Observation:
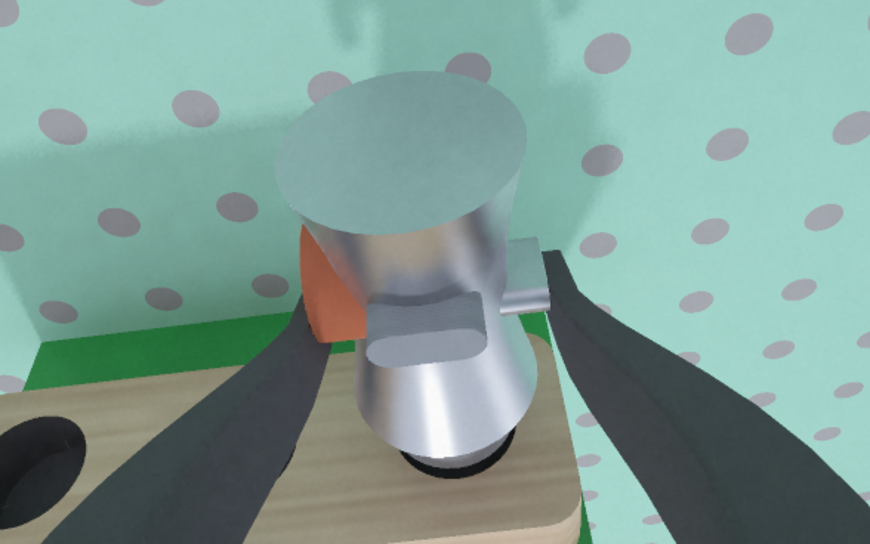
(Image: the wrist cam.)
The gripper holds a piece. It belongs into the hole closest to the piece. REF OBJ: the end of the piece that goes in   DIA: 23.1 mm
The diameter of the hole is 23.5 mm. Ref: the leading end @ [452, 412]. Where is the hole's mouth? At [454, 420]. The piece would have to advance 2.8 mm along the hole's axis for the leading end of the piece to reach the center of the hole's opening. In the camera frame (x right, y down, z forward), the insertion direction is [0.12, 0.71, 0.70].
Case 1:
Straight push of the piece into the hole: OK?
Yes. It's lined up and straight, so slide it straight in.
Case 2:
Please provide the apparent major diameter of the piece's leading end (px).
118
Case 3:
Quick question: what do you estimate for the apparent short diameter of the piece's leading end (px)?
104
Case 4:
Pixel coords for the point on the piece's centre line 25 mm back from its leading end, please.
[436, 332]
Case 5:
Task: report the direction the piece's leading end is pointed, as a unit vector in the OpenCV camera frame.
[0.12, 0.70, 0.70]
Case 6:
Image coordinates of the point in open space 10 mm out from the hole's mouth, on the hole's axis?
[448, 391]
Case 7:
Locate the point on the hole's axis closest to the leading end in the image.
[452, 412]
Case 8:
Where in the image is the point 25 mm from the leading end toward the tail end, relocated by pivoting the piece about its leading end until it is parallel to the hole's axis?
[436, 331]
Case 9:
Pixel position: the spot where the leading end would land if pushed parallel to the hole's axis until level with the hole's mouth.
[454, 420]
